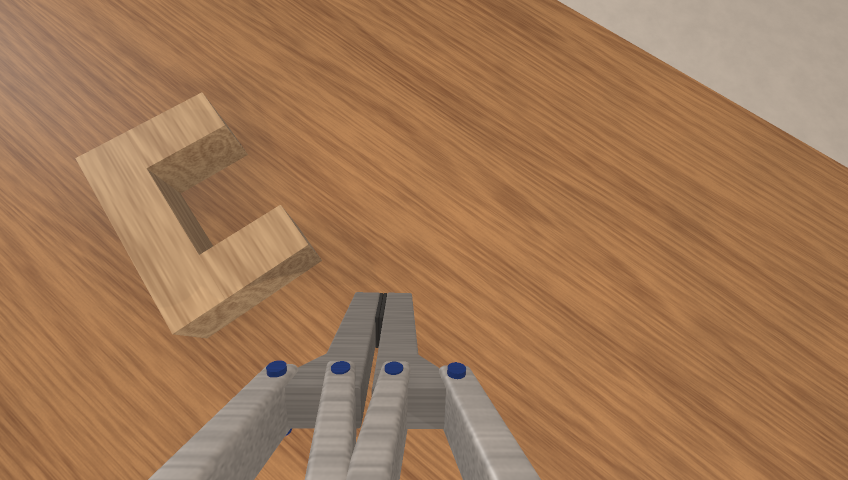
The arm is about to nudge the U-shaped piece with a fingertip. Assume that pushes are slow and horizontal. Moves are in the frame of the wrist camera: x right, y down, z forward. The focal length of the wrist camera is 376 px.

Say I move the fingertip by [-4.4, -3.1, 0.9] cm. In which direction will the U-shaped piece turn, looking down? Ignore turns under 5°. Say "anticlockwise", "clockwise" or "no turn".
anticlockwise

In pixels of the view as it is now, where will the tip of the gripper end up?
[274, 223]

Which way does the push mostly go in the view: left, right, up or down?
left

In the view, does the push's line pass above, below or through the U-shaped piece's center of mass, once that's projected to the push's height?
Above it
